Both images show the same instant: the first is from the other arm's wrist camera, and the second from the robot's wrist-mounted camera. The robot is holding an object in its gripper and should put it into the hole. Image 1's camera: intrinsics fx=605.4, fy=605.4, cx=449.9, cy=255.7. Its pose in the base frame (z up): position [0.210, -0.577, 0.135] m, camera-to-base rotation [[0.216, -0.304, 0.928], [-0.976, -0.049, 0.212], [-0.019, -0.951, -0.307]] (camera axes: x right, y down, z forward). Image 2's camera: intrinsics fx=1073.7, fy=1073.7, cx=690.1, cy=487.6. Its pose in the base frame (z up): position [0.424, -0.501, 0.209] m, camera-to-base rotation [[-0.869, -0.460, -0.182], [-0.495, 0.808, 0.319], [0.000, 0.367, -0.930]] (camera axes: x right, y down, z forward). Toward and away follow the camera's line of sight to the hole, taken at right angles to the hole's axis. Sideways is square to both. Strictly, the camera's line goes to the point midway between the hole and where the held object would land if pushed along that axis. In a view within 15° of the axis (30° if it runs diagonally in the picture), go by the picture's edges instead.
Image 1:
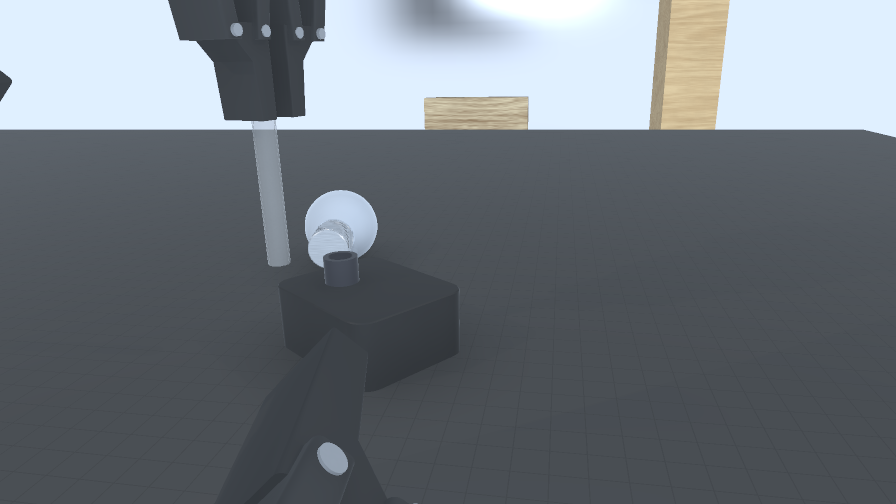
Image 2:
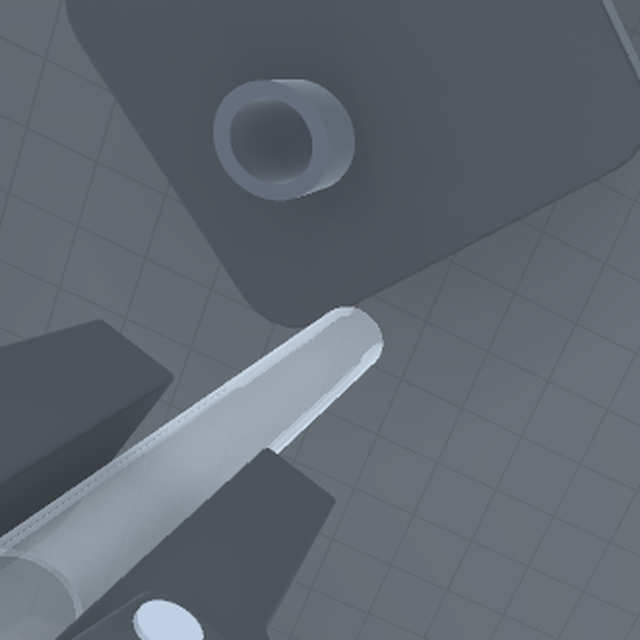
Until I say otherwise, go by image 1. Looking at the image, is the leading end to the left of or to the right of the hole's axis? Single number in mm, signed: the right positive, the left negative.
-28.2

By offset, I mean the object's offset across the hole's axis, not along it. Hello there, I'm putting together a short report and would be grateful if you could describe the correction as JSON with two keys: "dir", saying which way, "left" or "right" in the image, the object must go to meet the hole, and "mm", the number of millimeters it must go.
{"dir": "right", "mm": 28.2}

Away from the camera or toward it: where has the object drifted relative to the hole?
Toward it

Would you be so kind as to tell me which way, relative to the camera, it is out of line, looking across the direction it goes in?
Toward the camera

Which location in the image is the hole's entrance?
[340, 256]

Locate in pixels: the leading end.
[279, 263]

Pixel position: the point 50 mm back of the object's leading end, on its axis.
[267, 153]

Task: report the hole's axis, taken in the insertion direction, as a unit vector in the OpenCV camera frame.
[0.02, 0.95, 0.31]

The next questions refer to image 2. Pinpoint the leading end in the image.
[350, 339]

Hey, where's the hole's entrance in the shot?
[271, 141]

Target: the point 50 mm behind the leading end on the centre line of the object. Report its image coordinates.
[216, 447]

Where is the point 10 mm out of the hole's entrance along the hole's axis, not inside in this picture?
[244, 146]

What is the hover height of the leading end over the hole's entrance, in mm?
2.6 mm

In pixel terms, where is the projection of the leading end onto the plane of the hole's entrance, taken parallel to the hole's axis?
[355, 335]

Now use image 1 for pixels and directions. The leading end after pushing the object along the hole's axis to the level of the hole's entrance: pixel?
[280, 268]

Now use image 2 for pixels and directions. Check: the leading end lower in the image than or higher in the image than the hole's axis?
lower

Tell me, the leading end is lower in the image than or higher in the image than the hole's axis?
lower
